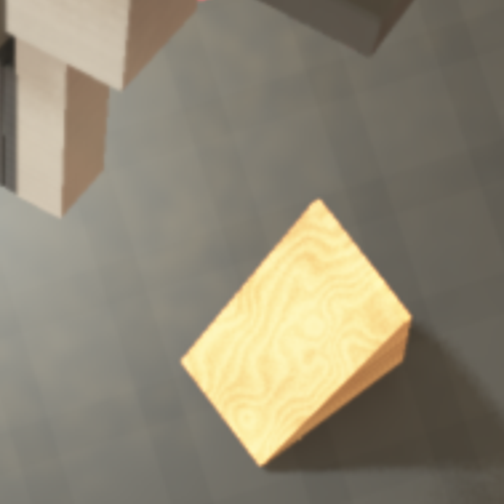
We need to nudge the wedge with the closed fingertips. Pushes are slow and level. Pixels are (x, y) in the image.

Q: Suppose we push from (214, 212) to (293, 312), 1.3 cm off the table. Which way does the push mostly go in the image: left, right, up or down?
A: down

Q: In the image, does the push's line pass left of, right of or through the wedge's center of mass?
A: Through it

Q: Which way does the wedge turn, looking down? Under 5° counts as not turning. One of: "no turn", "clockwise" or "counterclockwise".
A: no turn
